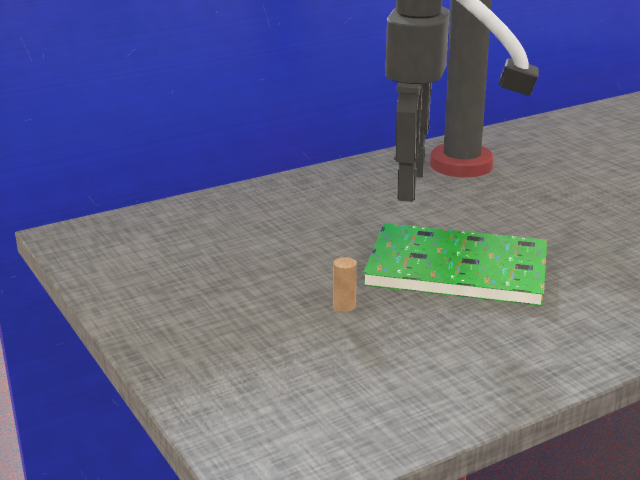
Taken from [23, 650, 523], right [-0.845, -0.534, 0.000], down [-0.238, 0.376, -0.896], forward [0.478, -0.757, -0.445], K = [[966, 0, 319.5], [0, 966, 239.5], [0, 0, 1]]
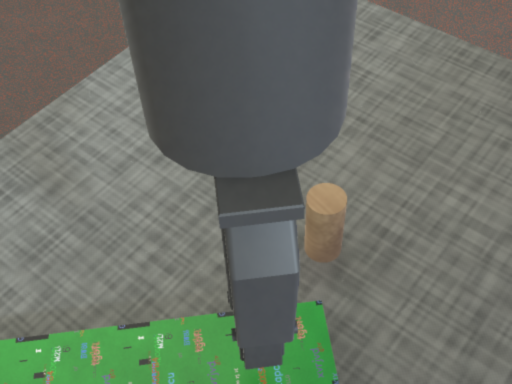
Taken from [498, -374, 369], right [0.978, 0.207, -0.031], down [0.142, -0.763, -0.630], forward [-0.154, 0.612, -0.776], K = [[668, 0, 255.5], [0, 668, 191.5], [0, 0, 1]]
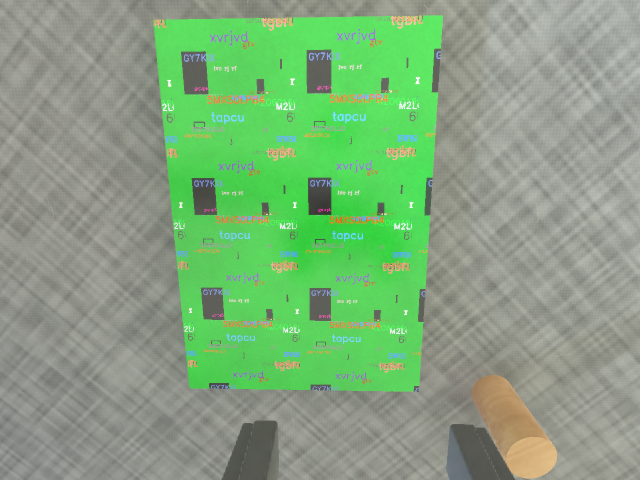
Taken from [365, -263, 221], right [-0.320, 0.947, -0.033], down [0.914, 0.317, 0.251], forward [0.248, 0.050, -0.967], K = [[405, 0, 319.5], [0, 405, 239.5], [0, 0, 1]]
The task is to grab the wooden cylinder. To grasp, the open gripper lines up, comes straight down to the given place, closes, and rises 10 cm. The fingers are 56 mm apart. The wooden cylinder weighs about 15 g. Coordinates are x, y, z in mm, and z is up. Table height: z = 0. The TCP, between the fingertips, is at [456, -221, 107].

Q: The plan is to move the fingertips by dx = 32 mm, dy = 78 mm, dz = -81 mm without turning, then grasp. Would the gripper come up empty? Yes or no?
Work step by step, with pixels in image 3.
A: Open fingertips: [413, 422] and [515, 424]
Their height above the table: 26 mm
Way in: a finger hits the wooden cylinder at [537, 474].
Answer: Yes

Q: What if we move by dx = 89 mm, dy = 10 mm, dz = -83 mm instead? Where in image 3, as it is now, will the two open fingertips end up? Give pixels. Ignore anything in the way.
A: [269, 463] and [365, 465]

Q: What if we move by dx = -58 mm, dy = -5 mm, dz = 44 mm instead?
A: [312, 365] and [607, 369]
